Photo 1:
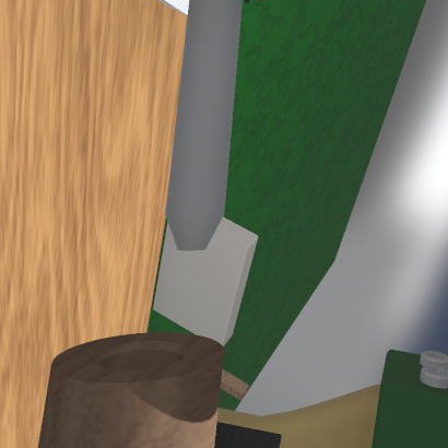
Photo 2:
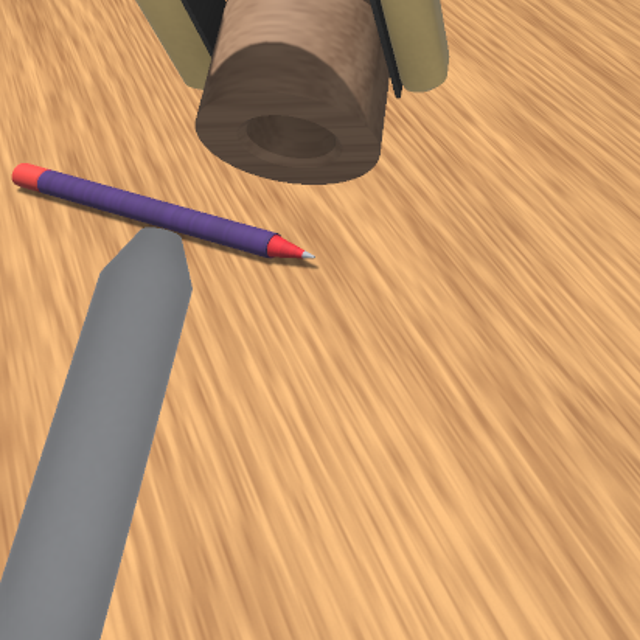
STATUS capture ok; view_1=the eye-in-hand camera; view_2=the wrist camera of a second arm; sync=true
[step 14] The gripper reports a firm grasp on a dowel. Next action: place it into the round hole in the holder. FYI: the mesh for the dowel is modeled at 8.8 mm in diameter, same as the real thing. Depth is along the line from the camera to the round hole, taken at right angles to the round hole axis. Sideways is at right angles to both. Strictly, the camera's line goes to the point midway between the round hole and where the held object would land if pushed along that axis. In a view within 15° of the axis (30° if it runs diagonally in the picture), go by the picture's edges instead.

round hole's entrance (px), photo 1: [142, 354]
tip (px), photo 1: [191, 249]
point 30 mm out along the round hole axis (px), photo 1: [173, 121]
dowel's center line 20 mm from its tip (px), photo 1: [204, 122]
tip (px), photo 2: [160, 235]
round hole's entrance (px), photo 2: [290, 143]
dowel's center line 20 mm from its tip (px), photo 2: [104, 427]
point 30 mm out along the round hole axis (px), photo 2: [240, 410]
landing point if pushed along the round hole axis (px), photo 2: [184, 144]
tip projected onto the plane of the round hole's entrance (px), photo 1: [182, 329]
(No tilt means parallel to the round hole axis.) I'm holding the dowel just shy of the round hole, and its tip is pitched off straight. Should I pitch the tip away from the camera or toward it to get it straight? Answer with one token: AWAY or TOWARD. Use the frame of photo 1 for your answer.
AWAY
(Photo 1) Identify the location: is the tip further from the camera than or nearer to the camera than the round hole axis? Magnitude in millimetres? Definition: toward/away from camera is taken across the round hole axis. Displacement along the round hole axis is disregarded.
11.1 mm further
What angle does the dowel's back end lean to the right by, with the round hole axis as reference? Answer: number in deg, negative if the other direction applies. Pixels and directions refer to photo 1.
-1.0
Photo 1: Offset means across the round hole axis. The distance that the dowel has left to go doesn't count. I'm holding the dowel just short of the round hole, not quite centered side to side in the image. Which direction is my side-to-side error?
Rightward.
